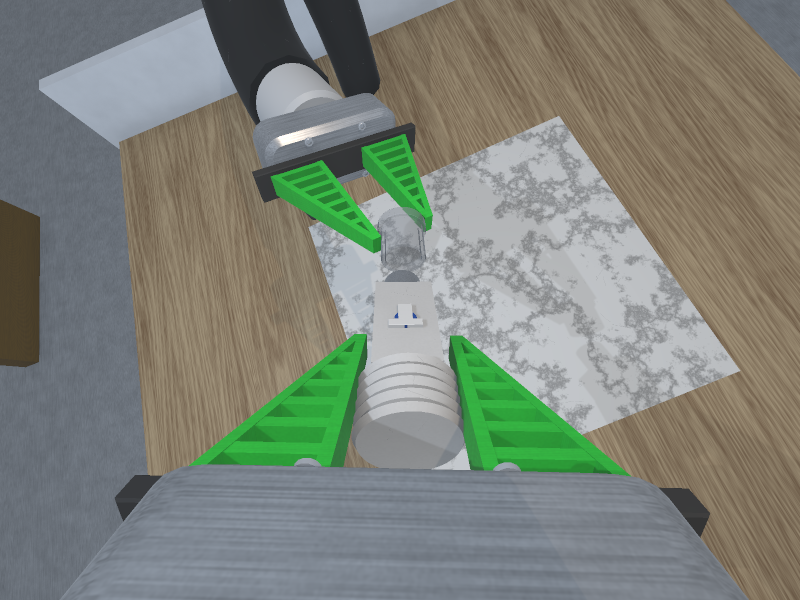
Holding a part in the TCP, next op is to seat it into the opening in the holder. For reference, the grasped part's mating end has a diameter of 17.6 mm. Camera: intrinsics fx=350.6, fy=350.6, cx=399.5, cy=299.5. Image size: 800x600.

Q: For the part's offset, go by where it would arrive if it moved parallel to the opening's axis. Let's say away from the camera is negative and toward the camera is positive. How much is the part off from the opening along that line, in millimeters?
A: -4.6 mm

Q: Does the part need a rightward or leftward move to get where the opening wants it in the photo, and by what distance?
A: Rightward, 1.4 mm

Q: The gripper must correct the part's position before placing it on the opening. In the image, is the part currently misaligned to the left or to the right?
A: To the left

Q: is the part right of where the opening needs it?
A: no

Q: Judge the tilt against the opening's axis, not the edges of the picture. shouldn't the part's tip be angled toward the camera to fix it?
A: yes
